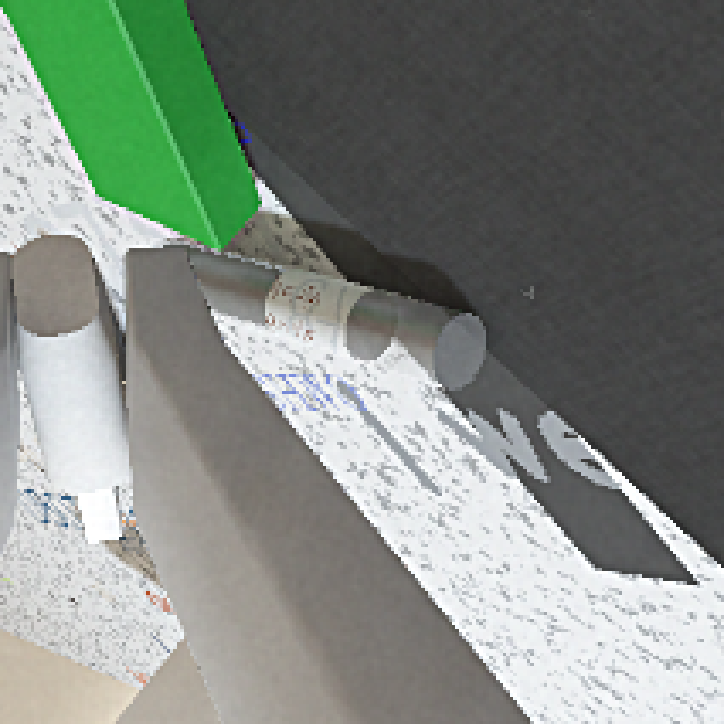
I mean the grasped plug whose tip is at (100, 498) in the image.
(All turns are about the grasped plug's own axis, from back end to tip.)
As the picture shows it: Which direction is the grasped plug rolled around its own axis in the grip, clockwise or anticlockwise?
Anticlockwise

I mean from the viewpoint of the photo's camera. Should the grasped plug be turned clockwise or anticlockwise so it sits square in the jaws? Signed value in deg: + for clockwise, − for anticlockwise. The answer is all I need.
4.6

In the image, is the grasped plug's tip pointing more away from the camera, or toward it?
Away

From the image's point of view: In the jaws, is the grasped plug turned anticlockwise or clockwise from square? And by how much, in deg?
Anticlockwise, 4.6 degrees
